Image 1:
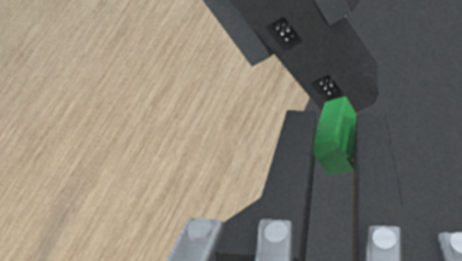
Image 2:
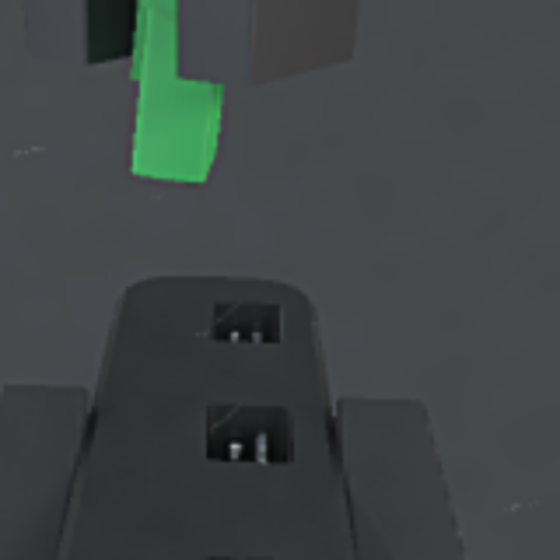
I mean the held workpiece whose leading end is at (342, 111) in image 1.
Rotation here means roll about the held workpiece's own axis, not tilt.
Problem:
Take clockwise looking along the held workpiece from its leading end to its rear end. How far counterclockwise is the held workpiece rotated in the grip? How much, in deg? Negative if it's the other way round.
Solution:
-29
